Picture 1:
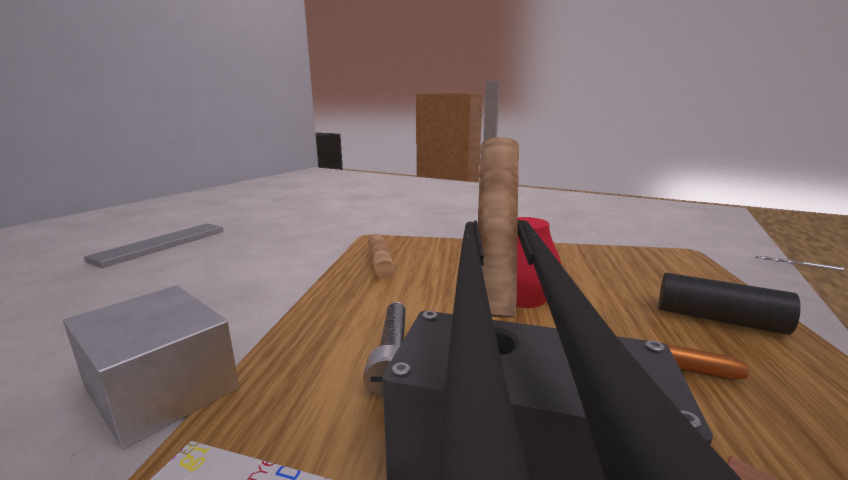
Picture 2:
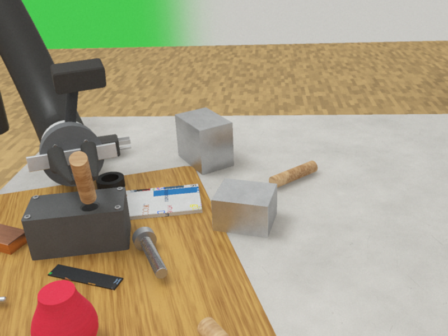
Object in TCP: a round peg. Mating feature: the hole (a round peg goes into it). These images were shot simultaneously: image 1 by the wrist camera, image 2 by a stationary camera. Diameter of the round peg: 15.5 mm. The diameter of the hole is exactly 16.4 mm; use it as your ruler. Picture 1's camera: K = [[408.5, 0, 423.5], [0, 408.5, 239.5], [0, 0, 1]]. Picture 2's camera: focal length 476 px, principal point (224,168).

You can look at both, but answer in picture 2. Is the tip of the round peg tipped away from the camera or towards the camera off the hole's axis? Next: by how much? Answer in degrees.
32° away
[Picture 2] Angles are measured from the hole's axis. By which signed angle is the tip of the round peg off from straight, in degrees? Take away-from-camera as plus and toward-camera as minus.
+32°
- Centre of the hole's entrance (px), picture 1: (494,339)
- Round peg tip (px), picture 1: (494,315)
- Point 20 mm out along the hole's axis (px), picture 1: (497,292)
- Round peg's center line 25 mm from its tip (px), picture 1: (496,250)
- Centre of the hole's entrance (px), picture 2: (89,206)
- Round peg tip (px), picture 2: (88,197)
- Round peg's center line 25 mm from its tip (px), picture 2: (85,184)
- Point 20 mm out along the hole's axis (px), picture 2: (86,188)
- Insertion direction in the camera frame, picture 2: [0.04, 0.89, 0.45]
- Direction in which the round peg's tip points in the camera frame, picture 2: [-0.11, 0.53, 0.84]
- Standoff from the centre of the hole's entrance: 10.3 mm
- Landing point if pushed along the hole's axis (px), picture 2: (90,206)
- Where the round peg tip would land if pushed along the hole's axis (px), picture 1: (493,339)
